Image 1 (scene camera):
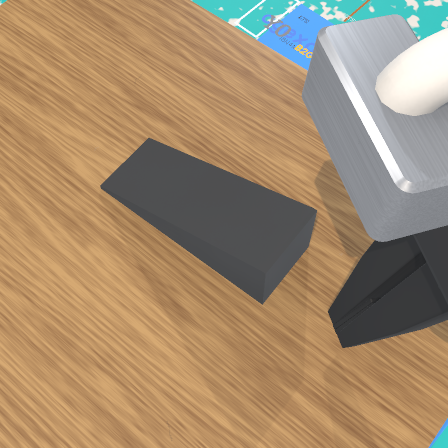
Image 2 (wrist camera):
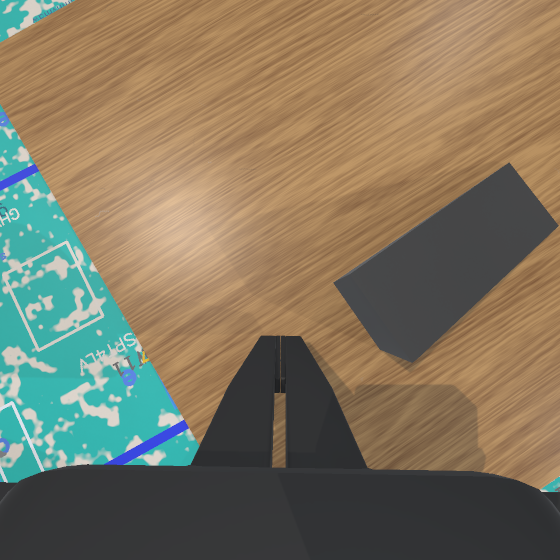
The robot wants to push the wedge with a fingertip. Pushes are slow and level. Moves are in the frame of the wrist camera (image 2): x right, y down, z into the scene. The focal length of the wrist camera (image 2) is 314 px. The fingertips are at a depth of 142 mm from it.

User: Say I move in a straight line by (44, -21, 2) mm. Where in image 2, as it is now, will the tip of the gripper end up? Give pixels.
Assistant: (377, 294)

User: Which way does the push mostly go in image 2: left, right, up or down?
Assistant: right

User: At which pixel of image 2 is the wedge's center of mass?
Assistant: (431, 268)

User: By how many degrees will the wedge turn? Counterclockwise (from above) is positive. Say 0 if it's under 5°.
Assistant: 0

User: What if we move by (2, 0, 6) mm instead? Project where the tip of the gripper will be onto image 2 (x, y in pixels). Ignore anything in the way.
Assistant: (284, 339)

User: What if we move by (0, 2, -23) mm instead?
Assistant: (280, 360)
